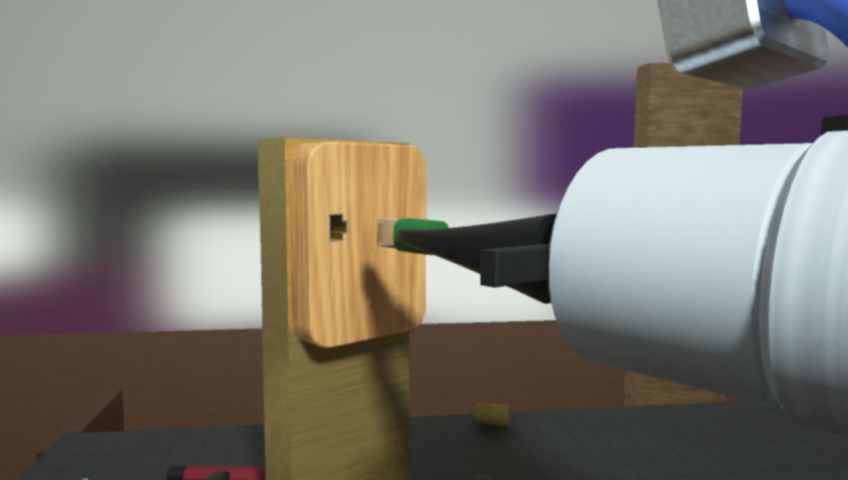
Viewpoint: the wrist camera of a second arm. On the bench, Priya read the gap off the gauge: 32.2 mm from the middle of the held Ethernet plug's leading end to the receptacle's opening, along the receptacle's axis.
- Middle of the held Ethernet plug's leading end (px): x=383, y=232
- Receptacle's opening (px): x=336, y=227
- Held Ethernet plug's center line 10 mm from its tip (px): x=397, y=233
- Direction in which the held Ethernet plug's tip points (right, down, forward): [-0.66, -0.08, 0.75]
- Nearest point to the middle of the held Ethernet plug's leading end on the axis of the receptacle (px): x=379, y=232
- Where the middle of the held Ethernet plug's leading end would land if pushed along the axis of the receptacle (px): x=339, y=227

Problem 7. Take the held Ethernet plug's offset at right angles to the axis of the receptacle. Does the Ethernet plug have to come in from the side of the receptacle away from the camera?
Yes

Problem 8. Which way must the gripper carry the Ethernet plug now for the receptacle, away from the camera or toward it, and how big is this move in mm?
Toward the camera, 2 mm.
